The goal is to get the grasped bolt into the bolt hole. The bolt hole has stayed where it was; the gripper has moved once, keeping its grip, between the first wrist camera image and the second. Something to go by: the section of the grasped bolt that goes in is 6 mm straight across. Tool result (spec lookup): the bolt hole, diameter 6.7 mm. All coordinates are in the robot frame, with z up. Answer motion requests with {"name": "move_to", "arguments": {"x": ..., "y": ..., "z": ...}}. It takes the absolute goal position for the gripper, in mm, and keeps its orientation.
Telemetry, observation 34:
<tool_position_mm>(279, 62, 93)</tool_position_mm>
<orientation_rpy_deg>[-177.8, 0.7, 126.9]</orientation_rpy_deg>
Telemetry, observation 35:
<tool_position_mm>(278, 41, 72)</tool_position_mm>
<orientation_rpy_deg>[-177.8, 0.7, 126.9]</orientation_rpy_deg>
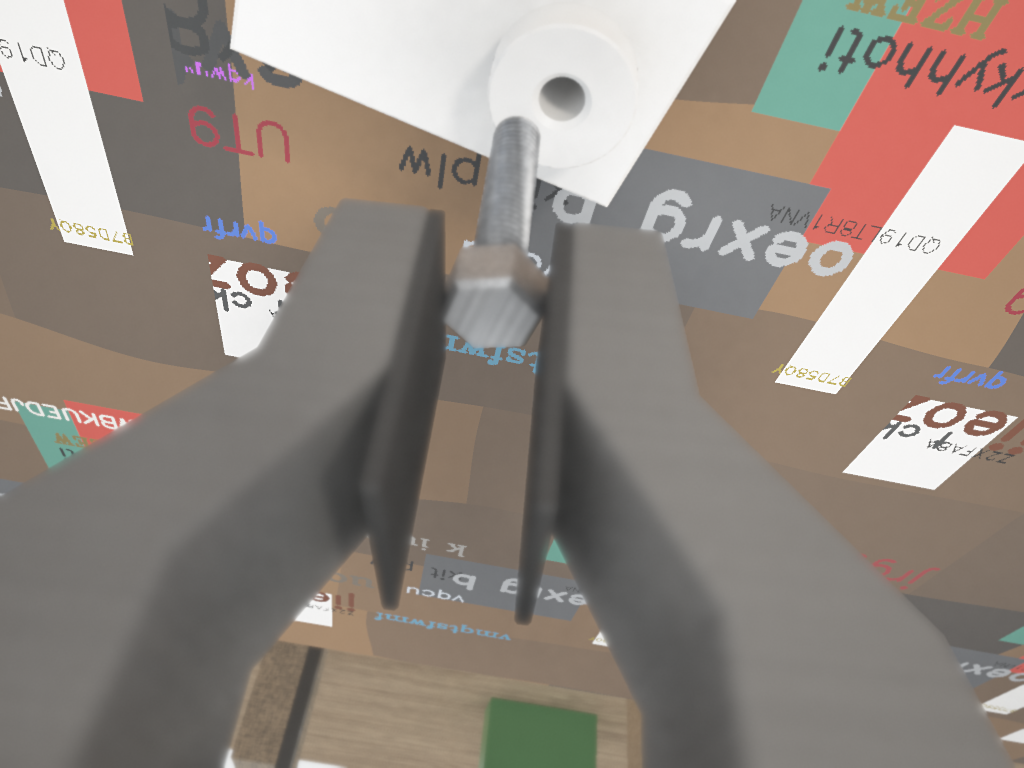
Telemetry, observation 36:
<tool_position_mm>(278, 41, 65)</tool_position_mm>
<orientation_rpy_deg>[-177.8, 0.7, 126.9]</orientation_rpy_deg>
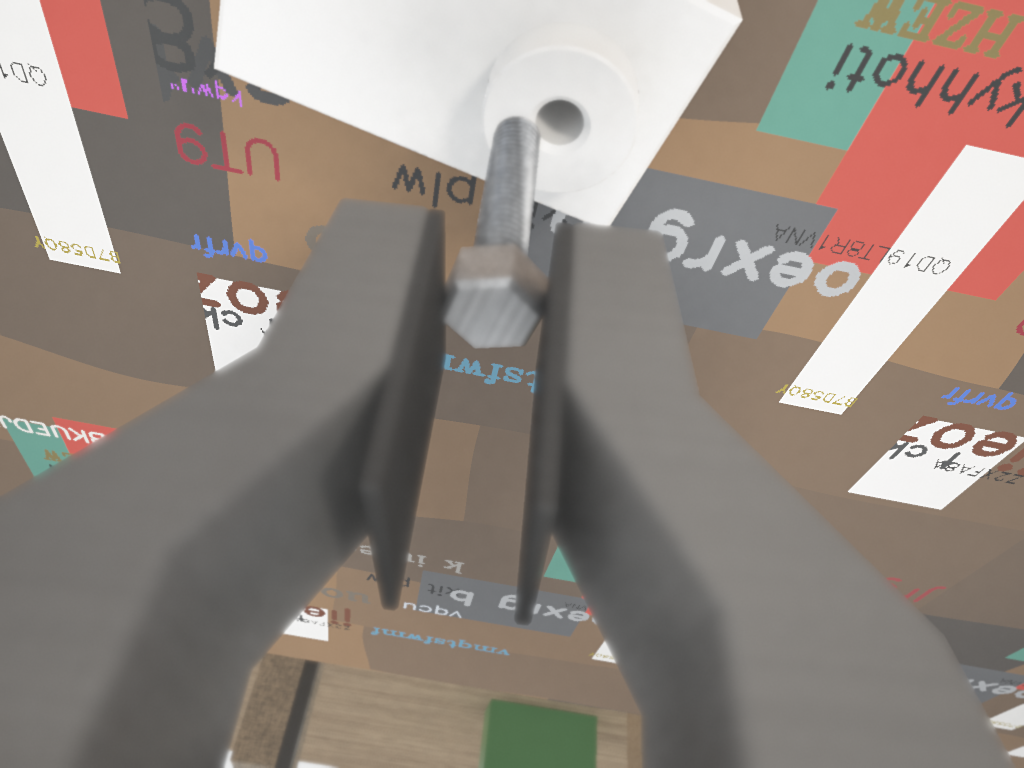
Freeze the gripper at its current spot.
{"name": "move_to", "arguments": {"x": 278, "y": 41, "z": 65}}

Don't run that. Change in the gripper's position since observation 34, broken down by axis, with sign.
(-1, -21, -28)
